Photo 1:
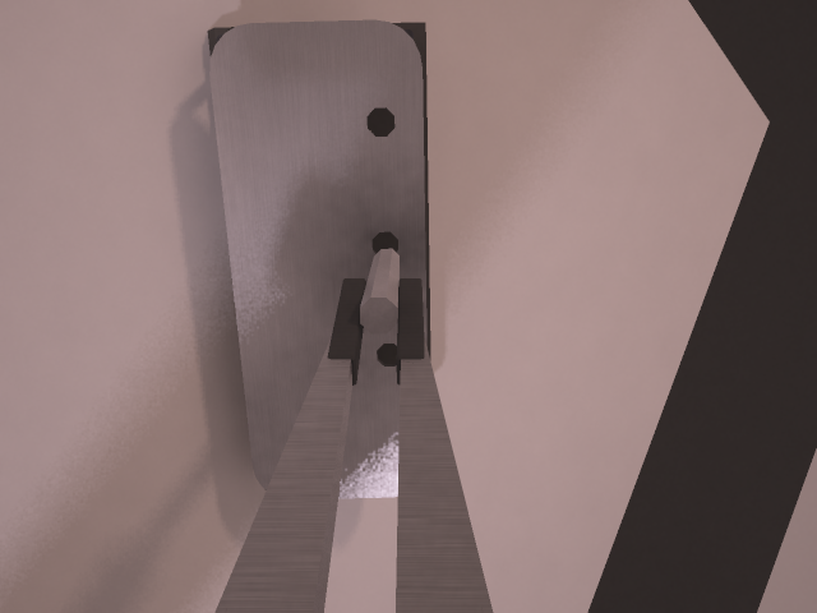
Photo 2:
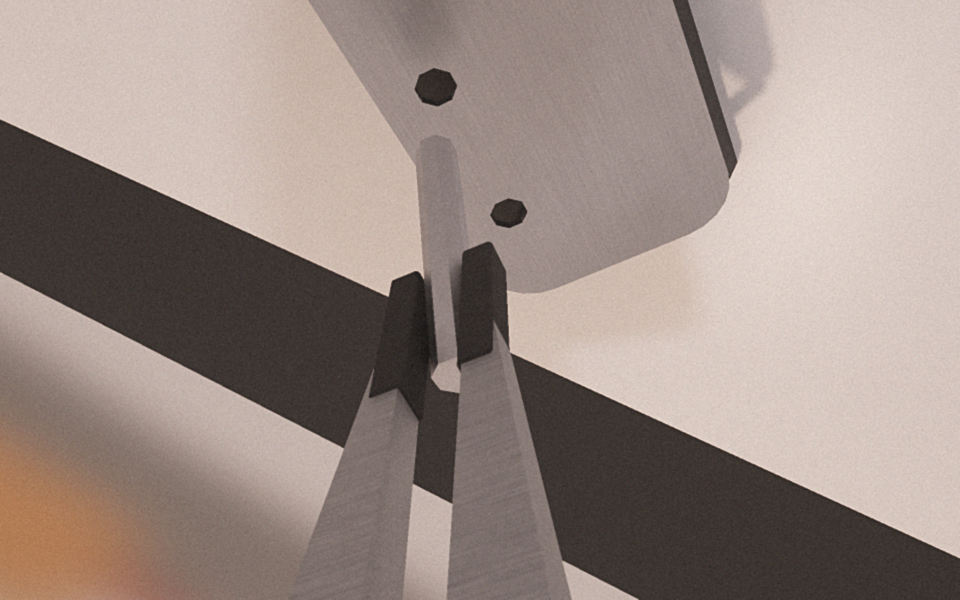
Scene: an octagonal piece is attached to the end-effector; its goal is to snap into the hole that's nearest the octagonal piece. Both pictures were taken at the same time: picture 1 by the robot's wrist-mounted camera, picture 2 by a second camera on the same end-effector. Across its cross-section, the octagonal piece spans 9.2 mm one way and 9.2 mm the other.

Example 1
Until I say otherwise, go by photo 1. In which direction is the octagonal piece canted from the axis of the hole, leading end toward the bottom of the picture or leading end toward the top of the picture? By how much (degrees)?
down, 1°

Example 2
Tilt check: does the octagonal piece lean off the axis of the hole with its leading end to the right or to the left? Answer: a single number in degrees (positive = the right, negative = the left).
0

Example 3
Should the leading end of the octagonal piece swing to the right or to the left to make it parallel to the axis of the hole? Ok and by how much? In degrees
0°

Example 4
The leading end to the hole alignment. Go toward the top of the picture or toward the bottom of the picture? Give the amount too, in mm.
up, 0.5 mm

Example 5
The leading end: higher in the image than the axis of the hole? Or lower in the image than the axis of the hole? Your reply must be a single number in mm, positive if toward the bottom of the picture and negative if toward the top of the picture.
0.5
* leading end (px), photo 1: (386, 261)
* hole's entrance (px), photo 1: (385, 245)
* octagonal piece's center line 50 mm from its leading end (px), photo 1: (381, 295)
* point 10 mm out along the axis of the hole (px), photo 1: (384, 249)
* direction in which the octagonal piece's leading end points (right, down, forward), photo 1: [-0.01, -0.26, 0.96]
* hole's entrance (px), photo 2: (435, 87)
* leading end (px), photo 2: (435, 152)
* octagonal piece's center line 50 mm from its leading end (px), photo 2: (450, 297)
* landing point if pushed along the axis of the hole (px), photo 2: (429, 88)
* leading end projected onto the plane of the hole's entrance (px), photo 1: (389, 246)
